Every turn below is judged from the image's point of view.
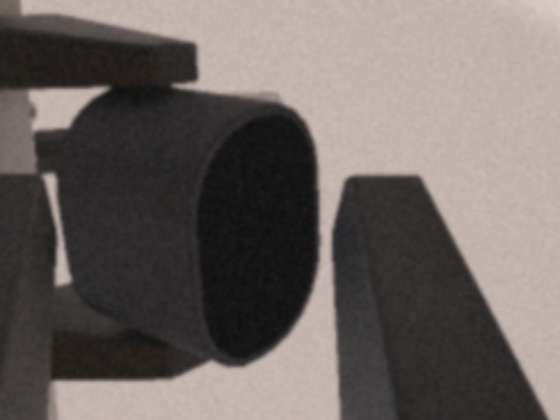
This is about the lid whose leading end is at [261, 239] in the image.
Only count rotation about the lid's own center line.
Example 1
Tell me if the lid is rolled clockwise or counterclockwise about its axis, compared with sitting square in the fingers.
counterclockwise
